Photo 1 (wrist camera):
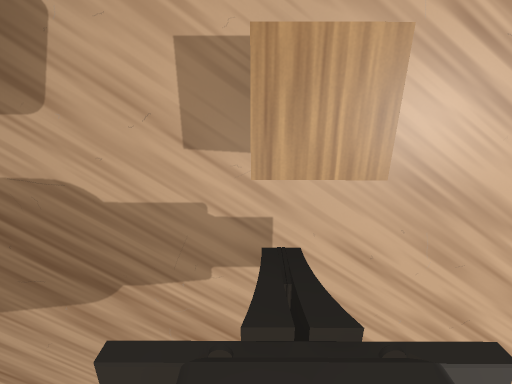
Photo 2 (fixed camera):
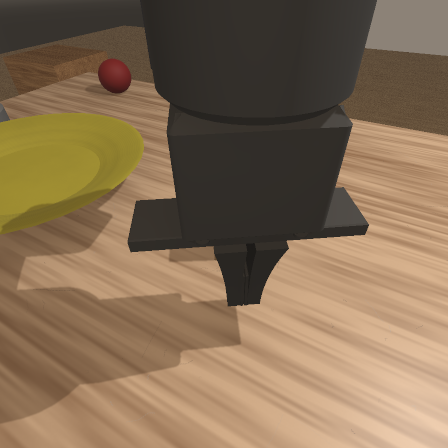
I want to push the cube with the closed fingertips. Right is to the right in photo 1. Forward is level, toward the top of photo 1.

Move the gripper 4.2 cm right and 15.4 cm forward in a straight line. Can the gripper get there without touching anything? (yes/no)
no
